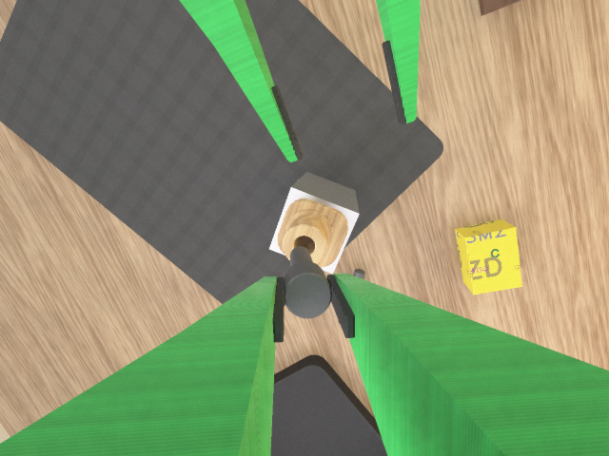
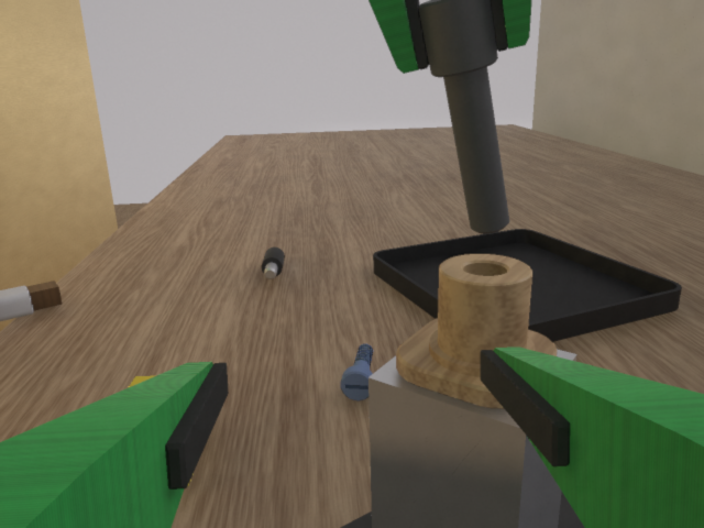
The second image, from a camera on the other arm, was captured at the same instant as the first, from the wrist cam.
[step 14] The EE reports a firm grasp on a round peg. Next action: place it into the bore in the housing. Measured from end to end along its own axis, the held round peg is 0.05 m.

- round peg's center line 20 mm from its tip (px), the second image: (476, 142)
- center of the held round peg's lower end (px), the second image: (490, 226)
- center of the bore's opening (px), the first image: (304, 246)
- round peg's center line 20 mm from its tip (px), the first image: (302, 267)
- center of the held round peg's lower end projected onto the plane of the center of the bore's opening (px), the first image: (302, 247)

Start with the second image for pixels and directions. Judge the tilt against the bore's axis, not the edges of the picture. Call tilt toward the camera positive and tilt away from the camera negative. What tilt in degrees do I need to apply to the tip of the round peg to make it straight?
+9°
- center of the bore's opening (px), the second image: (485, 267)
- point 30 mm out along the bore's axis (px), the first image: (294, 274)

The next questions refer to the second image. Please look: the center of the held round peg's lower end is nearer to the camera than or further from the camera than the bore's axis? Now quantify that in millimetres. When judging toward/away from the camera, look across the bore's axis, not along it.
1 mm further

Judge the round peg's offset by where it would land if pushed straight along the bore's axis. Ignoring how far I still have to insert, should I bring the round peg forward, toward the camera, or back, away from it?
I should bring it forward.
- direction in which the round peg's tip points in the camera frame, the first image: [-0.06, -0.13, 0.99]

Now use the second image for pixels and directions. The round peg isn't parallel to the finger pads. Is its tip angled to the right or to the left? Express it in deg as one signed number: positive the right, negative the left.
0
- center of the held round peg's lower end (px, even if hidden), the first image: (300, 255)
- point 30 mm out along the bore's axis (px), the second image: (491, 137)
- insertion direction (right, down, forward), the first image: [0.13, -0.29, 0.95]
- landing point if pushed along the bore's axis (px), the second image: (488, 266)

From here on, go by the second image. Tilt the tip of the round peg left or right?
Left

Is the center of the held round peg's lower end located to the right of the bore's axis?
yes

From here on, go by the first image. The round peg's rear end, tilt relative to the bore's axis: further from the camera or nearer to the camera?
nearer

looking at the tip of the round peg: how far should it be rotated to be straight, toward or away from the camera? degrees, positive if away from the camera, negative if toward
-13°

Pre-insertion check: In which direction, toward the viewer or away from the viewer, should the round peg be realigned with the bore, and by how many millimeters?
Toward the viewer, 1 mm

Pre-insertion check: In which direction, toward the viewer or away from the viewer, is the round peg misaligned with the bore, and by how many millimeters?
Away from the viewer, 1 mm

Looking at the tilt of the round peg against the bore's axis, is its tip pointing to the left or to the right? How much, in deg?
7° left

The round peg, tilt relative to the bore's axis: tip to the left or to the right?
left
